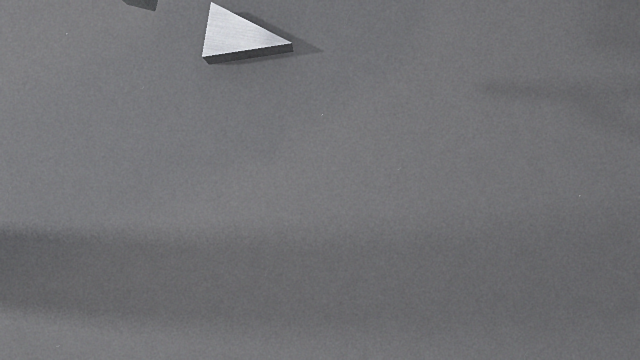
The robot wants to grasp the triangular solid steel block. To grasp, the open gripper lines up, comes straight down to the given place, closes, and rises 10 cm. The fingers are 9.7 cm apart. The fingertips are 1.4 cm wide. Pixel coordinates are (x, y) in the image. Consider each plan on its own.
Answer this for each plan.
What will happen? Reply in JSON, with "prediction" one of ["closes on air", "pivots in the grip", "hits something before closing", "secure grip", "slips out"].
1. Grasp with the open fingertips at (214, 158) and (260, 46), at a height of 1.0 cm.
{"prediction": "hits something before closing"}
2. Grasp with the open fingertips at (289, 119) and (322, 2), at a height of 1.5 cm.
{"prediction": "closes on air"}
